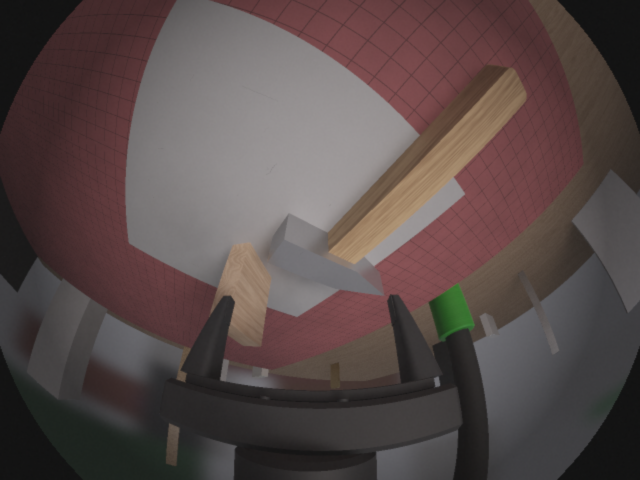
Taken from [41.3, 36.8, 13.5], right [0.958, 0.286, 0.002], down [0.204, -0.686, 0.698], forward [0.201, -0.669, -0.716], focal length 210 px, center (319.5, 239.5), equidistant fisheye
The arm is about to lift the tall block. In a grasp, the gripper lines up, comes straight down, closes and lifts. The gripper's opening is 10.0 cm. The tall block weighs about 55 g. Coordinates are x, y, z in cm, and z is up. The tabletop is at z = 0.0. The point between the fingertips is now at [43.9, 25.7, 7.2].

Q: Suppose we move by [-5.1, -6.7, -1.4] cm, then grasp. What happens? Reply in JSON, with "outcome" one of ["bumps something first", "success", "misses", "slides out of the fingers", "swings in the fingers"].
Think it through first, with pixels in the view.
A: Open fingertips: [191, 306] and [290, 313]
Their height above the table: 5.8 cm
Way in: clear.
The fingers overlap it by 2.3 cm from their tips.
Width at the pads: 2.2 cm
Once gripped, the pads press on it head-on.
Weight: about 55 g
Center of mass: [245, 295], 0.2 cm horizontally from the middle of where it's gripped
The pads can hold that.
Answer: {"outcome": "success"}
